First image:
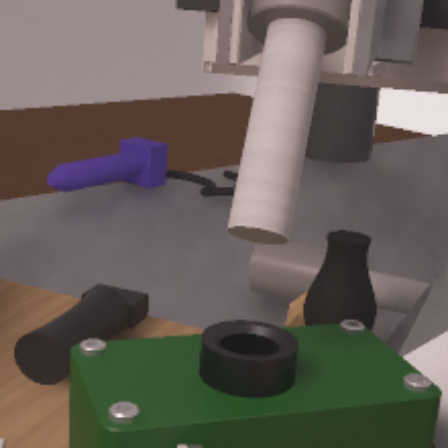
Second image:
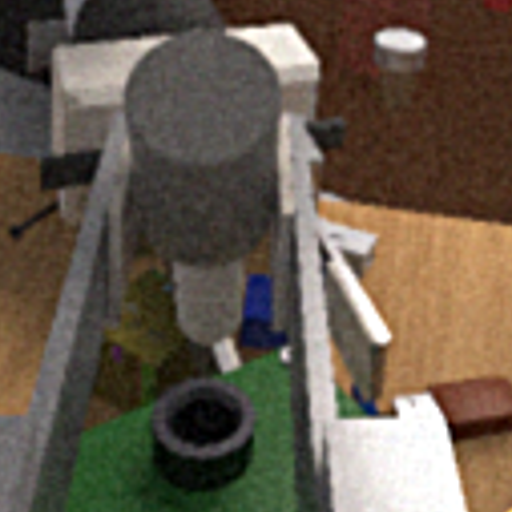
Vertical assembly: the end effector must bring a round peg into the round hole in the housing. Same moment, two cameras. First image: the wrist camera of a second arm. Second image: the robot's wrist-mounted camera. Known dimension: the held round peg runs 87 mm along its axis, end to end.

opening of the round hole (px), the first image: (249, 339)
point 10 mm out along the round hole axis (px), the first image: (253, 300)
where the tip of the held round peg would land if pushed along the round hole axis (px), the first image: (248, 341)
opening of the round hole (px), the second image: (204, 415)
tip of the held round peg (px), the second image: (210, 311)
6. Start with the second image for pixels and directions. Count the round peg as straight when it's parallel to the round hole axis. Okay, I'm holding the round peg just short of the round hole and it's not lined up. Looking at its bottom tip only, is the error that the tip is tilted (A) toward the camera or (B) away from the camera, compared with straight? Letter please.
B
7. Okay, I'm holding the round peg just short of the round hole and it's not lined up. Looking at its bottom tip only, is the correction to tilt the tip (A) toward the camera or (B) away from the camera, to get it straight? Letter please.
A
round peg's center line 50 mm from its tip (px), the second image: (206, 205)
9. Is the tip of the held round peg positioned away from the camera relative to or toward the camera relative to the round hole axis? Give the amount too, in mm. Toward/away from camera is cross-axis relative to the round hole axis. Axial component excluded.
away, 1.3 mm
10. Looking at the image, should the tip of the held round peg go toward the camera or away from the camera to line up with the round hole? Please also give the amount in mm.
toward, 1.3 mm
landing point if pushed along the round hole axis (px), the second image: (205, 411)
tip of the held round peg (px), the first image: (257, 235)
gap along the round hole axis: 26.5 mm
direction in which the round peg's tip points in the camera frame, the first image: [-0.20, 0.96, -0.18]
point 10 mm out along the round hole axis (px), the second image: (205, 378)
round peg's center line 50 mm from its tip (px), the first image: (296, 35)
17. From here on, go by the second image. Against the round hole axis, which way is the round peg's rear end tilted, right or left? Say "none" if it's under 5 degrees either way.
none
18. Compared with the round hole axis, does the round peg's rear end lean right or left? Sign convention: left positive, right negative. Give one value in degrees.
2
